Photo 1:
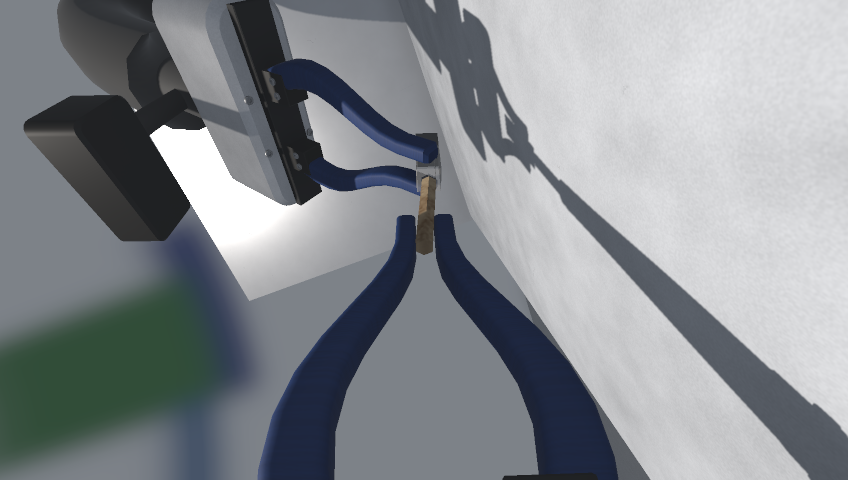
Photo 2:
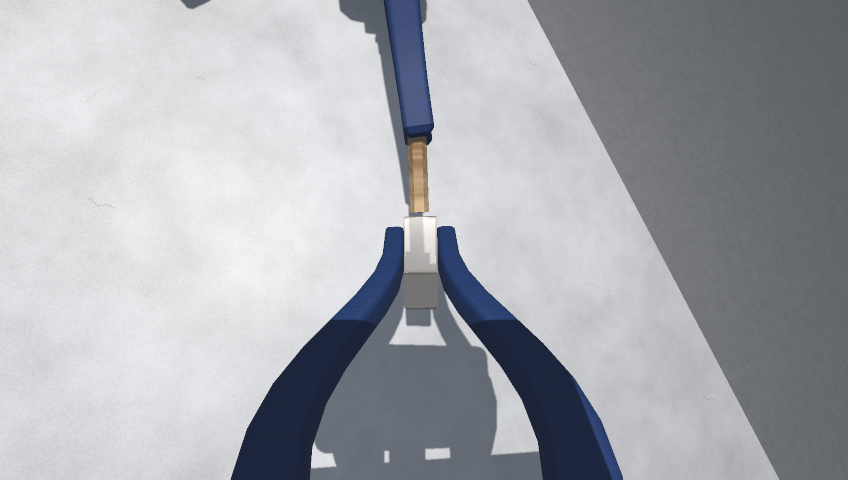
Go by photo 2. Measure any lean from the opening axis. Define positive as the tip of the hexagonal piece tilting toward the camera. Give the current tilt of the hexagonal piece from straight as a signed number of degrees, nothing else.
-5
